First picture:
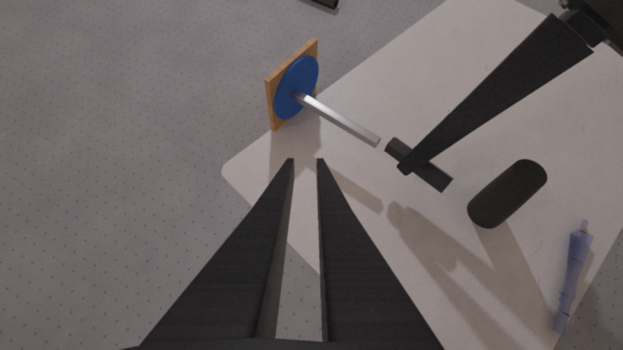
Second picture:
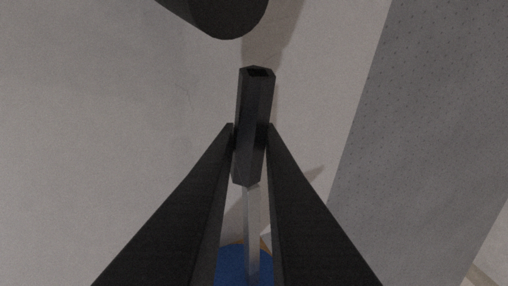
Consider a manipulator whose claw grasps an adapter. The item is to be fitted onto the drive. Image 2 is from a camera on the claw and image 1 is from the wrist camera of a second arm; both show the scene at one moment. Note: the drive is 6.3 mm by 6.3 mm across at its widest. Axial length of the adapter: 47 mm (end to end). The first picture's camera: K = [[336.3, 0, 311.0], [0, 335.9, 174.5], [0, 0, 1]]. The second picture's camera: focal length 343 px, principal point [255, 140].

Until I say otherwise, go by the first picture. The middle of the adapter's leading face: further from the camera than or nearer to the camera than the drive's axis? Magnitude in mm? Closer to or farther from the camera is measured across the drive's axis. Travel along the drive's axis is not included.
further, 0.9 mm
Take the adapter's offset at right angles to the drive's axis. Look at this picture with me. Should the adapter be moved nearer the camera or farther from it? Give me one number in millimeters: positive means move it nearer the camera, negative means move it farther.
+0.9 mm
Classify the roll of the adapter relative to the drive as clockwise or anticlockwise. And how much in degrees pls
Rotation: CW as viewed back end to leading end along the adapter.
clockwise, 16°
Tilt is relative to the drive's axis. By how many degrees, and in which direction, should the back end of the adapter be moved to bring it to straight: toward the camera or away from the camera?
4°, away from the camera
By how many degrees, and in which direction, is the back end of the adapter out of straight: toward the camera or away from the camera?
4°, toward the camera
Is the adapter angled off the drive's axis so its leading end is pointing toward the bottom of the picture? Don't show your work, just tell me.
no
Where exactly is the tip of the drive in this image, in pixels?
[378, 143]
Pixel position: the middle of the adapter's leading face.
[389, 143]
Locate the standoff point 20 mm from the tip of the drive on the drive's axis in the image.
[403, 158]
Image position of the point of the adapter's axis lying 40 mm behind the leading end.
[438, 179]
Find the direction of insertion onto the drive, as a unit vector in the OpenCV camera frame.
[-0.80, -0.53, 0.29]
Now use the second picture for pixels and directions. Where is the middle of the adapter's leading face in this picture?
[244, 177]
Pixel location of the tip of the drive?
[251, 184]
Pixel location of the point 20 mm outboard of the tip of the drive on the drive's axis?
[250, 148]
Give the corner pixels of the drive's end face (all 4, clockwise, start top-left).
[241, 182], [254, 177], [260, 186], [247, 191]
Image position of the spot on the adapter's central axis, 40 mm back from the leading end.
[255, 90]
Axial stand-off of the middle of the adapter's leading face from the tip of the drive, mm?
6.8 mm
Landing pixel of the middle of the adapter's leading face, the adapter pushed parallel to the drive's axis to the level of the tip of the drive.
[245, 189]
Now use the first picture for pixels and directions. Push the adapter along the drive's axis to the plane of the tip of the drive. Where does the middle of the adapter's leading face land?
[381, 138]
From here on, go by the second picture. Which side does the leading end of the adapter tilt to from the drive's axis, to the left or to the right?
left
